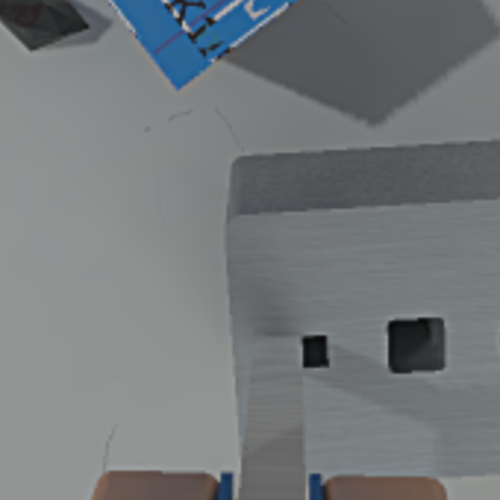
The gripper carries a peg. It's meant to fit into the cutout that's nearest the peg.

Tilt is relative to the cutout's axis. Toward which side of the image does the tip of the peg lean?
Right
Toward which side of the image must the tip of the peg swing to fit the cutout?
Left
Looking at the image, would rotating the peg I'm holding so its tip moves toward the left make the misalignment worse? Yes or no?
No
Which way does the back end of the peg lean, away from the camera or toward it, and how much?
Toward the camera, 2.2 degrees.
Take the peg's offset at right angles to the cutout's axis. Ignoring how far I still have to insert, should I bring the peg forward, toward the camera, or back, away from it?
I should bring it back.
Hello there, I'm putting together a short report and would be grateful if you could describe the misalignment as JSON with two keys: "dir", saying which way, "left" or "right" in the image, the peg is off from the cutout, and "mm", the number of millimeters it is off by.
{"dir": "left", "mm": 3}
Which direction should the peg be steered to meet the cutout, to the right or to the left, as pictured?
It should be steered to the right.
